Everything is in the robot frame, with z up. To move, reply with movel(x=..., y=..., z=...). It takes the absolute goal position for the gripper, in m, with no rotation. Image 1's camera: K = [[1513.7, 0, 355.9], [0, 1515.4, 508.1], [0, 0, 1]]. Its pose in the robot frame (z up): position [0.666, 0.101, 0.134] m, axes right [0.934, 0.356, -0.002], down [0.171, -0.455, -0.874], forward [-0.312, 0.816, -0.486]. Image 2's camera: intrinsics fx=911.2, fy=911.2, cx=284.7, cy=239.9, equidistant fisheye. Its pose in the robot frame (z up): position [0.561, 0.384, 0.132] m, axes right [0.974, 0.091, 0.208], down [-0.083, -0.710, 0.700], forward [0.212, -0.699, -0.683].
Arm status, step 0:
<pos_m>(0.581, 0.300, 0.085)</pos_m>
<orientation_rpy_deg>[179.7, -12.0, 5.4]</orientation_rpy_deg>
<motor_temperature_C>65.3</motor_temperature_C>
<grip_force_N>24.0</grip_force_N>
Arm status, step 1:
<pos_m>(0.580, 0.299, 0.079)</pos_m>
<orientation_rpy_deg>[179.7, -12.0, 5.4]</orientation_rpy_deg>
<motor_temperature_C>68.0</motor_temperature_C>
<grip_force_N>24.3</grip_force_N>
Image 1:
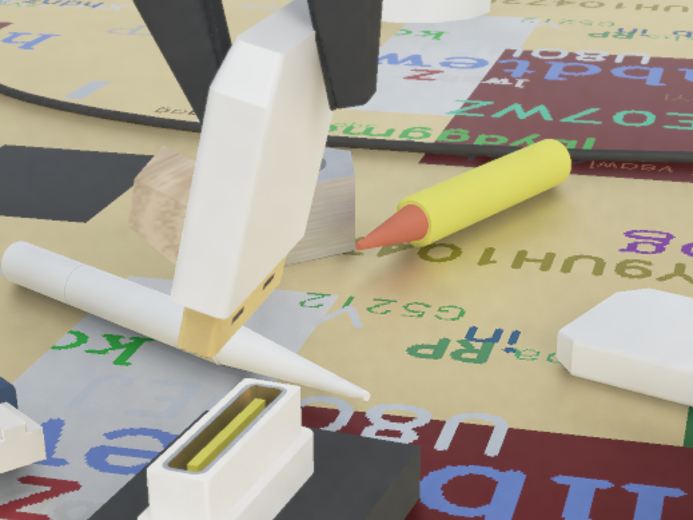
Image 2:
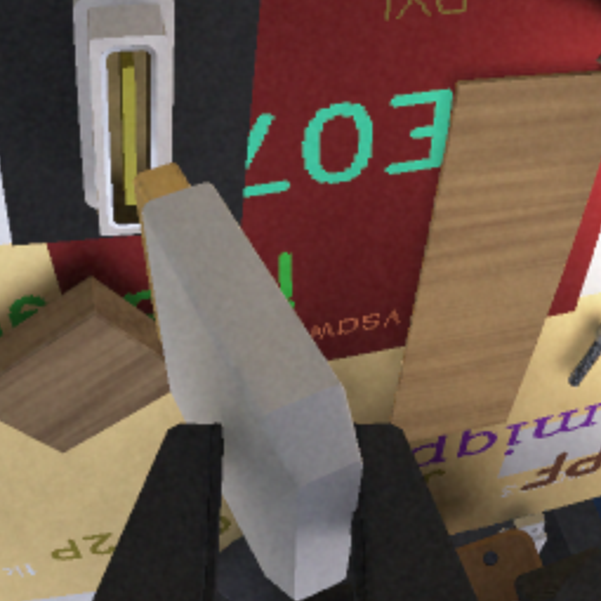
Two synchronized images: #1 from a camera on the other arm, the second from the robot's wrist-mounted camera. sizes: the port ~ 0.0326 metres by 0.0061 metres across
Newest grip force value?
24.3 N
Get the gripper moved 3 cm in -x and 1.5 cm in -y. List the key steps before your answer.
Now at (0.580, 0.299, 0.079)
Move by (-0.030, -0.015, 0.000)
x: 0.580 - 0.030 = 0.550
y: 0.299 - 0.015 = 0.284
z: 0.079 + 0.000 = 0.079
So: movel(x=0.550, y=0.284, z=0.079)
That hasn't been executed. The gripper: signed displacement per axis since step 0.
(-0.001, -0.001, -0.006)
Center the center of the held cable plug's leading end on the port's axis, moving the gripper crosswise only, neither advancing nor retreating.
movel(x=0.577, y=0.302, z=0.079)
